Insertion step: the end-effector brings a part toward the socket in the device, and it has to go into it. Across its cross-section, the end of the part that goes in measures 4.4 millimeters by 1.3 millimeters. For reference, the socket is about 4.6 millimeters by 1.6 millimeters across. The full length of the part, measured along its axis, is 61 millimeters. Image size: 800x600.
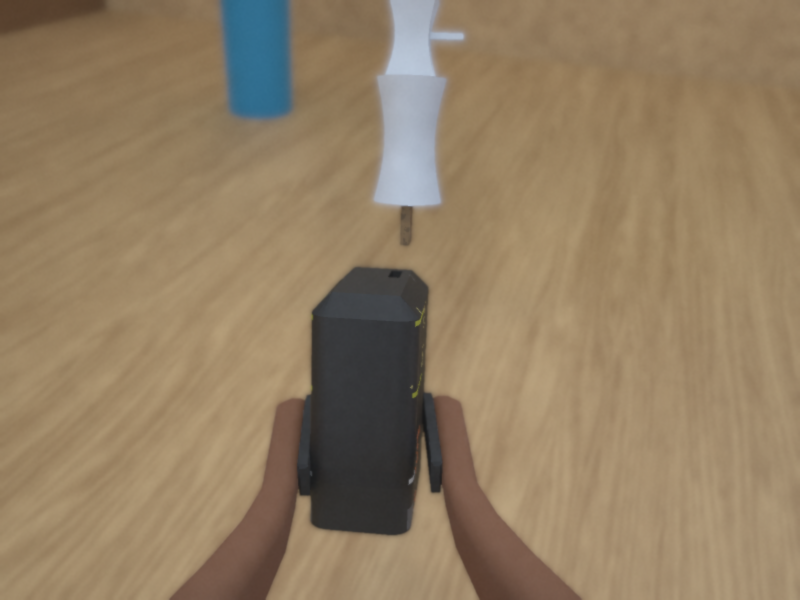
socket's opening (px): [395, 274]
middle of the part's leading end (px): [405, 243]
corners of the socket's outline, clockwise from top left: [391, 270], [403, 271], [399, 277], [387, 277]
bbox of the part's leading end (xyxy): [398, 240, 412, 246]
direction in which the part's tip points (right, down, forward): [-0.03, 0.97, 0.24]
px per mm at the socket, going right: 7.5
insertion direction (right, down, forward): [-0.03, 0.97, 0.24]
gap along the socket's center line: 4.2 mm
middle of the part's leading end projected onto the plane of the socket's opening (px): [404, 274]

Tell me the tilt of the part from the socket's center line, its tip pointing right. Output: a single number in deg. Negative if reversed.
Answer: 0

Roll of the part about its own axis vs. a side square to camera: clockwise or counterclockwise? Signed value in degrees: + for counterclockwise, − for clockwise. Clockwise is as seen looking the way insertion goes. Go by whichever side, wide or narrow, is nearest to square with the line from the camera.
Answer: -5
